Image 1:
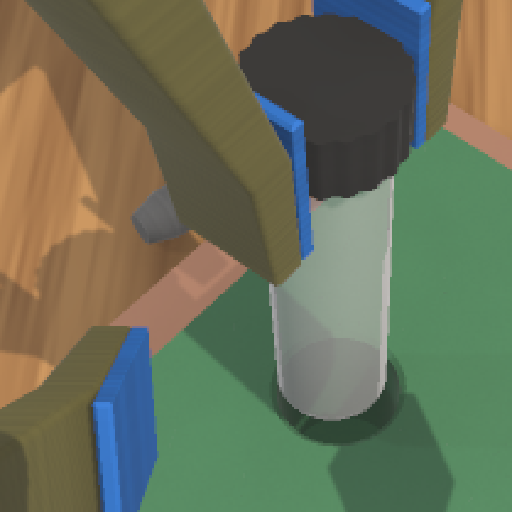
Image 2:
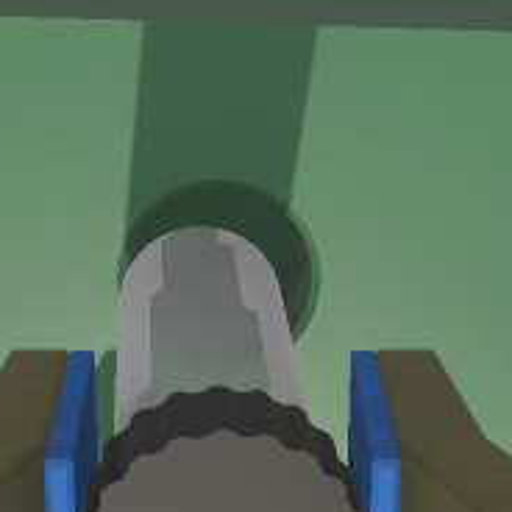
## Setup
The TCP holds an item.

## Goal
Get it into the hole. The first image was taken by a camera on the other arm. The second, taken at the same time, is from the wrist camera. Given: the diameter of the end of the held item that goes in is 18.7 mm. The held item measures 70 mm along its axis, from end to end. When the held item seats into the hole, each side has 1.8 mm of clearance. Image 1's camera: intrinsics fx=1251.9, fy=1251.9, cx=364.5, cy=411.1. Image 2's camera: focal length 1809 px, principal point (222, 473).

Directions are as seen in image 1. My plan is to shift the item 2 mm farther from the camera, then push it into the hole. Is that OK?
Yes. It's already straight, so go ahead.
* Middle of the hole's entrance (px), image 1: (338, 386)
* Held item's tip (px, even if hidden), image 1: (331, 377)
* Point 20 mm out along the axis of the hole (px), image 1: (334, 324)
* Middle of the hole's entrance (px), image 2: (219, 279)
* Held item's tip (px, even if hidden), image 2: (200, 302)
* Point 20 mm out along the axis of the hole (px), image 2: (218, 334)
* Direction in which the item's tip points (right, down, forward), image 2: [-0.04, -0.39, 0.92]
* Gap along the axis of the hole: 7 mm
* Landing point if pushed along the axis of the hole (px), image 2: (200, 285)
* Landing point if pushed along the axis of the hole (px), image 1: (333, 397)
